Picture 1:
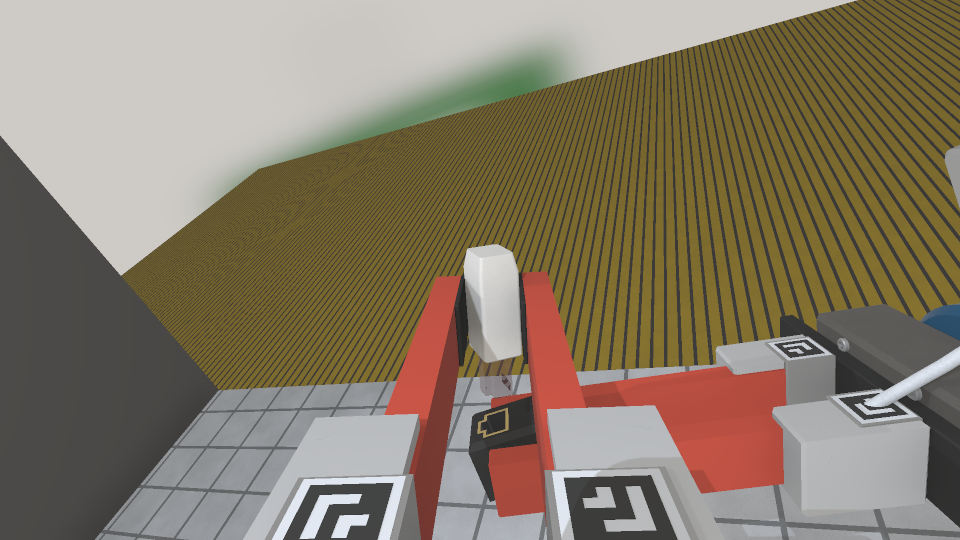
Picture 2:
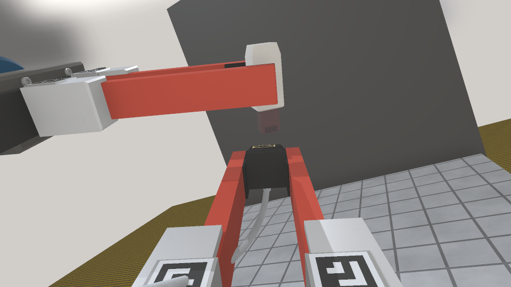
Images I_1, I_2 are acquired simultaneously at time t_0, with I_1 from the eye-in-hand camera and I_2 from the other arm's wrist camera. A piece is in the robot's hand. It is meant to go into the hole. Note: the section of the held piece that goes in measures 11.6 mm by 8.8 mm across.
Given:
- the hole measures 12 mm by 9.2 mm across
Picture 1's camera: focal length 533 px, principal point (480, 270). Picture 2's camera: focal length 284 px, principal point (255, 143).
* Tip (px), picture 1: (497, 389)
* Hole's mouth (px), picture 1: (496, 422)
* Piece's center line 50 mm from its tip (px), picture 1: (489, 251)
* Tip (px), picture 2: (269, 131)
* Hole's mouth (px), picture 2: (263, 146)
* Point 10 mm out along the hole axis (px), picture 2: (262, 130)
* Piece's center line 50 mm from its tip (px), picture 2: (261, 44)
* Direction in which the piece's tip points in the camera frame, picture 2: [0.10, 0.92, 0.38]
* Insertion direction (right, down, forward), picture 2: [0.08, 0.99, 0.09]
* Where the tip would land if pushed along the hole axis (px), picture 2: (270, 146)
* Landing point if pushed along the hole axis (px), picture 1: (506, 412)
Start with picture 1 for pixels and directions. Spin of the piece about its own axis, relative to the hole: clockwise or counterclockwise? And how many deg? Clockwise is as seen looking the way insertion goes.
Counterclockwise, 22 degrees
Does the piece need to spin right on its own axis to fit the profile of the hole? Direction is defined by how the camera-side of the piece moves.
No
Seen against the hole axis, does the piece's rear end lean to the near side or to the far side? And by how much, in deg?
Near side, 4 degrees
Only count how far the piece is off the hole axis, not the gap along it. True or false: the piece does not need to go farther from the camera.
True
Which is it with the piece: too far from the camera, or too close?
Too far from the camera, 3 mm.
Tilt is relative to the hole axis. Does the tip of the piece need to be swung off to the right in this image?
Yes.
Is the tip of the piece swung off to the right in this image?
No.
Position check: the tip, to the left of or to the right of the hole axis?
Right
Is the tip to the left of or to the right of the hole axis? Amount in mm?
Right, 5 mm
